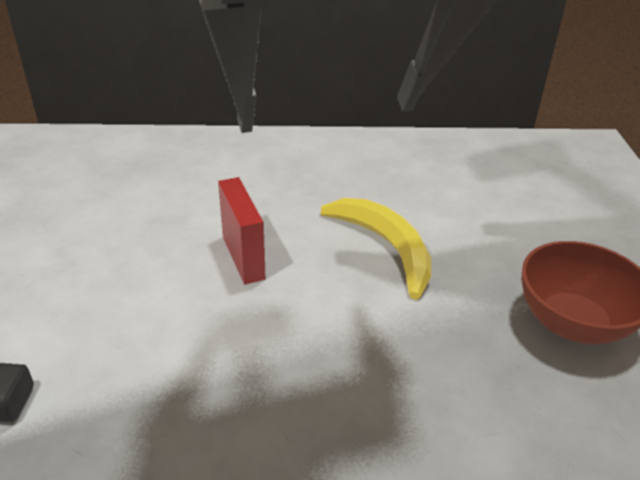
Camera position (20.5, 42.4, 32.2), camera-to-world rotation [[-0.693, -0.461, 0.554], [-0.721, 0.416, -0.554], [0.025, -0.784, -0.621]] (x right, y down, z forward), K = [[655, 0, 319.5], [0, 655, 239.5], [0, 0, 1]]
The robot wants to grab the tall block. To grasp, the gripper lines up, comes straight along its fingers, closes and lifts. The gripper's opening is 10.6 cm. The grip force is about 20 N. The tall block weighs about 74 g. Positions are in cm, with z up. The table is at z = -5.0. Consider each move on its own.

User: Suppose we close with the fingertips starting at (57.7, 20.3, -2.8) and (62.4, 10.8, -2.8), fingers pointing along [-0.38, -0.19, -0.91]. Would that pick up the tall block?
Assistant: No

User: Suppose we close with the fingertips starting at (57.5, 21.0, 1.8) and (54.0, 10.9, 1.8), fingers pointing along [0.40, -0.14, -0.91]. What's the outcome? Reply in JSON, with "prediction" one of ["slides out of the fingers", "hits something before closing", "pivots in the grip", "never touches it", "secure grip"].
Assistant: {"prediction": "never touches it"}

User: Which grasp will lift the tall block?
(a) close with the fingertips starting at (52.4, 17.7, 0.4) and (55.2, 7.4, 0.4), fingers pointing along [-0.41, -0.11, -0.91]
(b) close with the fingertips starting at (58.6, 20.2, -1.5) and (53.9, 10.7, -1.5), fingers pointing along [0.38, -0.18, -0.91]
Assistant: (b)

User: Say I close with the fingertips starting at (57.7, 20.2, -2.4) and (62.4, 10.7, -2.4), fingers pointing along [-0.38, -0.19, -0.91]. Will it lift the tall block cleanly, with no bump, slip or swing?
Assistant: No

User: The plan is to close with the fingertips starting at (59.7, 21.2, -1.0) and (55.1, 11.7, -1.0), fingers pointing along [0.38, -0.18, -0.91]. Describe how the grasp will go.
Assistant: It's held firmly, and lifts cleanly.

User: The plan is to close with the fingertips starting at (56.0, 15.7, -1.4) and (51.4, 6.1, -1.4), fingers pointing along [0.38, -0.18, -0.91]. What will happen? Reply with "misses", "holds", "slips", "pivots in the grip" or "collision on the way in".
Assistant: collision on the way in

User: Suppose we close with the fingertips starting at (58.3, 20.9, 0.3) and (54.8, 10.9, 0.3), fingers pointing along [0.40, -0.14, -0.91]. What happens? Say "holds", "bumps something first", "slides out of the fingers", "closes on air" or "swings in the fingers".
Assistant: holds

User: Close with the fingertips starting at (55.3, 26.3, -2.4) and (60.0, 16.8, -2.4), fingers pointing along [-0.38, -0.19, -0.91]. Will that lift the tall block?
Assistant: No

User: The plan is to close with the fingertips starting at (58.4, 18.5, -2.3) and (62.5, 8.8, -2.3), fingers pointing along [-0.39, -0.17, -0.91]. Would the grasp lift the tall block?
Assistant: No

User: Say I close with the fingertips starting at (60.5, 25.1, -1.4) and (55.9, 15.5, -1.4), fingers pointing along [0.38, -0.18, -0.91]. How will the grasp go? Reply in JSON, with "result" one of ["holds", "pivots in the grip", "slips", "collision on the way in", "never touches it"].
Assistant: {"result": "collision on the way in"}
